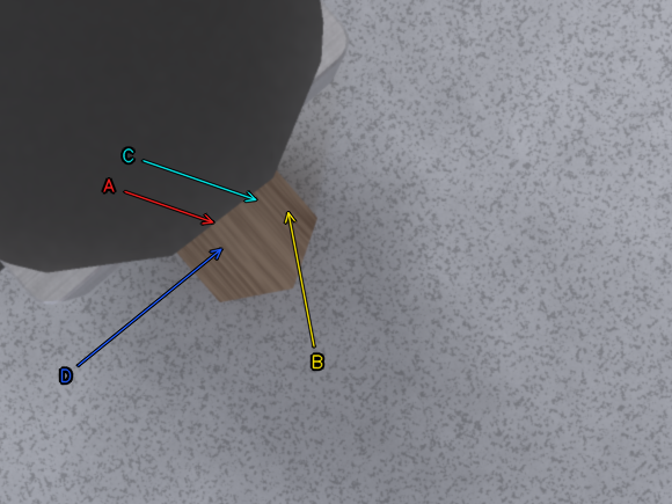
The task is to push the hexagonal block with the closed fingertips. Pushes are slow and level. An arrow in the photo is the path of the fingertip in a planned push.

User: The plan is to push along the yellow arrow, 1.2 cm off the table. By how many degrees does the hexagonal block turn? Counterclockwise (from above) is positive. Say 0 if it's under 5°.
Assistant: 39

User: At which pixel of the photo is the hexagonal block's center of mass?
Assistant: (244, 232)
